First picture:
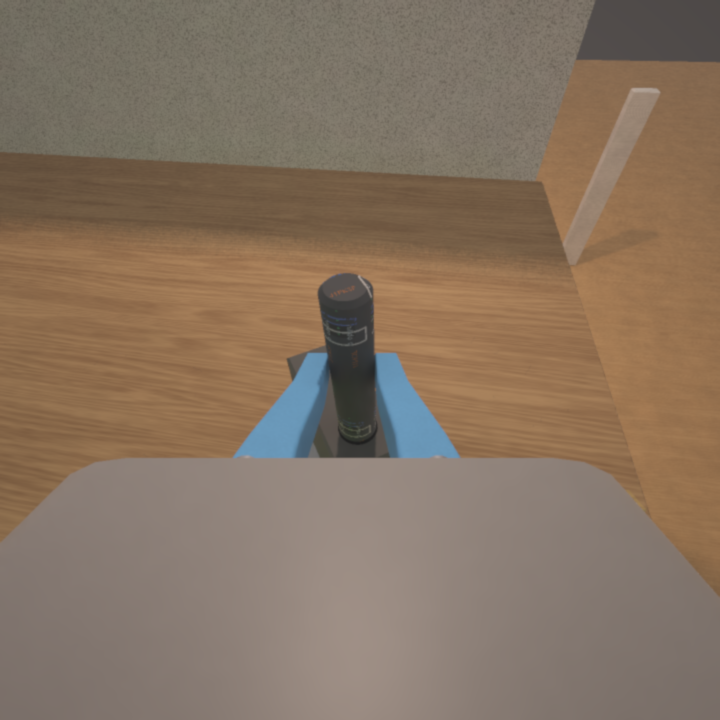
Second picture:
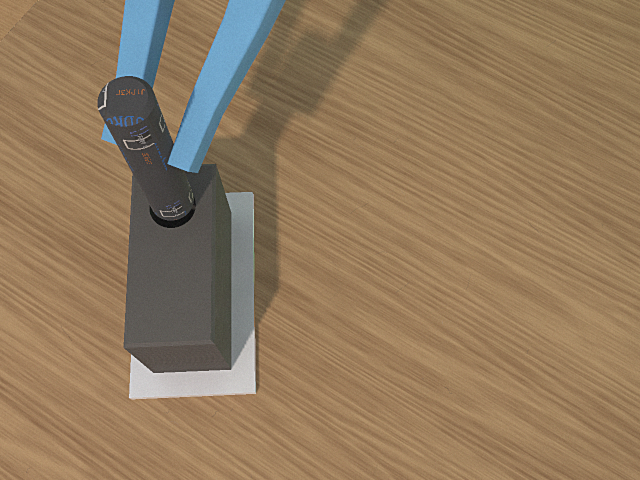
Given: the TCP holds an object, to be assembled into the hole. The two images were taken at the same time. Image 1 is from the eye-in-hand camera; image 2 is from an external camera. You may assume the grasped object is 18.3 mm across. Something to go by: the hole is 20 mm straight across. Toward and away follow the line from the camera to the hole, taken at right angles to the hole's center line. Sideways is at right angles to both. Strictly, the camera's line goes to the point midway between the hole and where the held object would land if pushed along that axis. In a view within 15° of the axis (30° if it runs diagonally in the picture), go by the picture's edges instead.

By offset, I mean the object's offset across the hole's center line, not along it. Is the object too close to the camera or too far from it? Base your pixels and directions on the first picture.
Too close
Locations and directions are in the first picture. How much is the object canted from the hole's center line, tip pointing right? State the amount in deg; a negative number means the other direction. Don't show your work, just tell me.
1
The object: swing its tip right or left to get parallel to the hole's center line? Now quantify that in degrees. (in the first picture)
1° left
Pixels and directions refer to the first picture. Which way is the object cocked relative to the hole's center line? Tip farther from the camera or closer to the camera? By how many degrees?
1° closer
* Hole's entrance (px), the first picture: (357, 426)
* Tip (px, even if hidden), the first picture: (357, 426)
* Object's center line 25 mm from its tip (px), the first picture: (355, 397)
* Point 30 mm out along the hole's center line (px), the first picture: (356, 391)
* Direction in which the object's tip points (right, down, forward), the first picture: [0.04, 0.66, 0.75]
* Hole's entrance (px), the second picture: (172, 206)
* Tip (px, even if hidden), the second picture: (172, 202)
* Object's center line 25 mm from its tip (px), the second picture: (161, 177)
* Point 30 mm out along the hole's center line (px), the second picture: (157, 176)
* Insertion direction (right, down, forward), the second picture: [0.00, 0.35, 0.94]
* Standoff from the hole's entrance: 2.0 mm
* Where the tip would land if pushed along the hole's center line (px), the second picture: (173, 204)
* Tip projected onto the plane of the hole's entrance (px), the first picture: (357, 428)
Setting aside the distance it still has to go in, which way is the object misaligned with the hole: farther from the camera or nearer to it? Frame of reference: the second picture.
Farther
